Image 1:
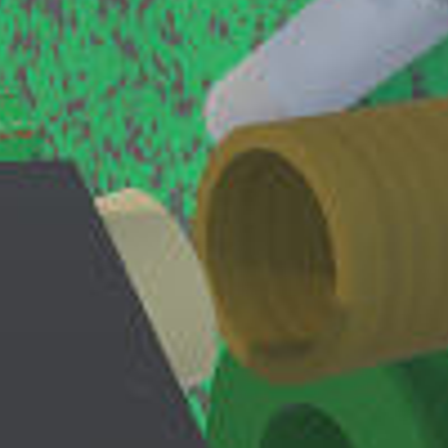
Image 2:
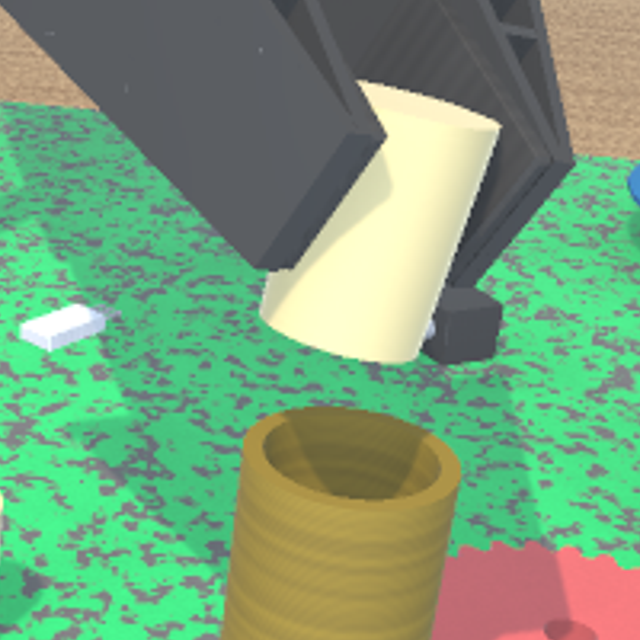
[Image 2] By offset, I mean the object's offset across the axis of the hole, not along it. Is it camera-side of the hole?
No.

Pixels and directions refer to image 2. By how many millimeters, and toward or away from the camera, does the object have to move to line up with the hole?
1.5 mm toward the camera.

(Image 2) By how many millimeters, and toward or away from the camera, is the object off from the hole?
1.5 mm away from the camera.

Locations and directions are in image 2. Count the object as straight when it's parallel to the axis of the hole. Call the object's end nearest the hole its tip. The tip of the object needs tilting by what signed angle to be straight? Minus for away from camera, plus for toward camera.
-8°

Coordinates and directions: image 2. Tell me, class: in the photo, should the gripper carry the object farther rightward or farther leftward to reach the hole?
It should carry it farther rightward.

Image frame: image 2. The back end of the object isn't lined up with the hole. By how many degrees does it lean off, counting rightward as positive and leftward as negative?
+8°

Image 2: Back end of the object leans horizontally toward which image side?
Right
